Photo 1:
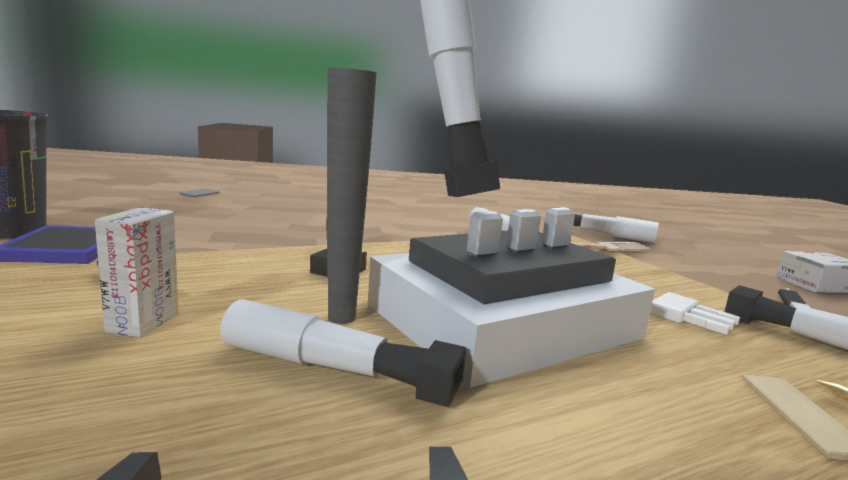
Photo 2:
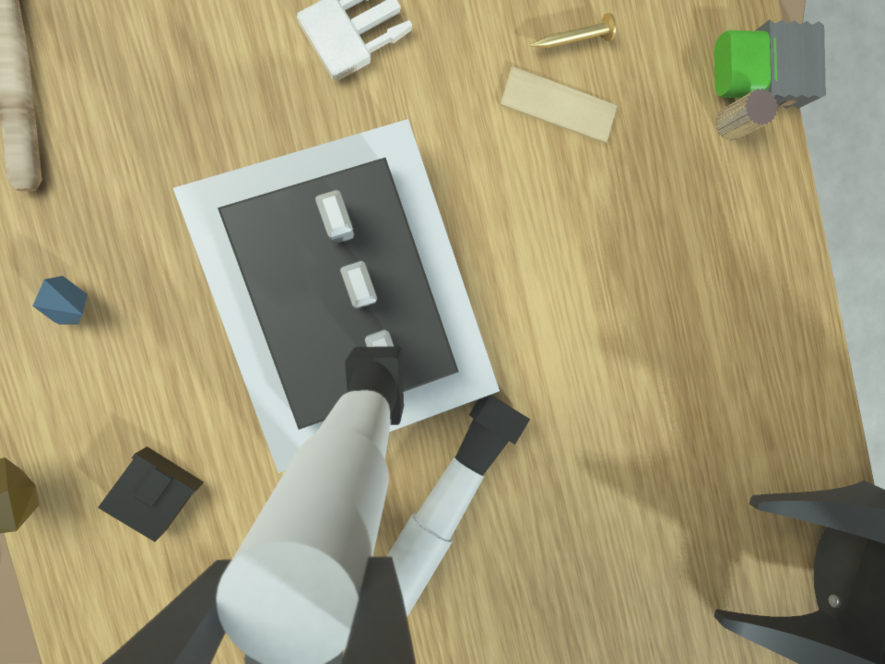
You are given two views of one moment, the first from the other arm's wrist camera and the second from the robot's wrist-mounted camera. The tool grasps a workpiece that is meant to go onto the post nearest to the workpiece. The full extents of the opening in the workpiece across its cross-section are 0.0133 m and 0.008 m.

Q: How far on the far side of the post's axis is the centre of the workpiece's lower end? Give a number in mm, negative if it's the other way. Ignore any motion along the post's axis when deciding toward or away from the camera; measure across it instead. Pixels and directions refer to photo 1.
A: -1
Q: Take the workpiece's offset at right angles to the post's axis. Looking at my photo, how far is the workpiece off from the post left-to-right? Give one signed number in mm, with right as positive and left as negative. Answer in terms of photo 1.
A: -7 mm
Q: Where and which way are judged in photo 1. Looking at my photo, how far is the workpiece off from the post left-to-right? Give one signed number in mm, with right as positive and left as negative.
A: -7 mm
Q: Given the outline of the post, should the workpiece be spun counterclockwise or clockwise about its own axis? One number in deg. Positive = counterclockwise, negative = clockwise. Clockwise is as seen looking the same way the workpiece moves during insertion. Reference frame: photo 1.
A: +16.7
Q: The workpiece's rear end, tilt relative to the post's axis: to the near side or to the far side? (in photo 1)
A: far side
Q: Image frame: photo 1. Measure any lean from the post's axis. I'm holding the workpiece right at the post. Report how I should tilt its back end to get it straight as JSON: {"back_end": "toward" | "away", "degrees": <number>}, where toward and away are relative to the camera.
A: {"back_end": "toward", "degrees": 3.4}
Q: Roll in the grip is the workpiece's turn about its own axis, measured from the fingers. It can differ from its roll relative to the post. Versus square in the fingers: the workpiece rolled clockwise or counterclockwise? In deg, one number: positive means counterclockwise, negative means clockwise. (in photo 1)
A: 0.0
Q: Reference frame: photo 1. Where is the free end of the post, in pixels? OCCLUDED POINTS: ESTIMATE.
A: [487, 212]
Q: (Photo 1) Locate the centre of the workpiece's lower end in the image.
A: [473, 192]
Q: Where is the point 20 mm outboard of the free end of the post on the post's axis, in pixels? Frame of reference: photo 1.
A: [492, 166]
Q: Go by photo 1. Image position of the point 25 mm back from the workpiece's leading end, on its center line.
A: [464, 133]
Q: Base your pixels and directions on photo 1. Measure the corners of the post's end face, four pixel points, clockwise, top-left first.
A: [473, 211], [492, 210], [500, 213], [481, 214]
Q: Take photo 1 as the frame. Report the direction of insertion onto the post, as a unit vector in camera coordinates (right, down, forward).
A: [-0.08, 0.96, 0.26]
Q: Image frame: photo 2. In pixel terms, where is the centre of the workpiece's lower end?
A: [378, 378]
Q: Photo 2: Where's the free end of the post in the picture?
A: [383, 354]
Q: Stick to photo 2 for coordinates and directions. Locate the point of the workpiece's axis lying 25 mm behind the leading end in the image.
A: [365, 410]
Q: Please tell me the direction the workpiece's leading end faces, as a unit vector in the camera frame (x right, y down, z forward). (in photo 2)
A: [0.00, -0.24, 0.97]
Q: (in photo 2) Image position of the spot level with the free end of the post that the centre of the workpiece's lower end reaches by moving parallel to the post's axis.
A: [378, 375]
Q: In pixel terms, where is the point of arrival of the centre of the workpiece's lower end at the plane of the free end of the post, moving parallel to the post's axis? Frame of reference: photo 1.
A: [471, 211]
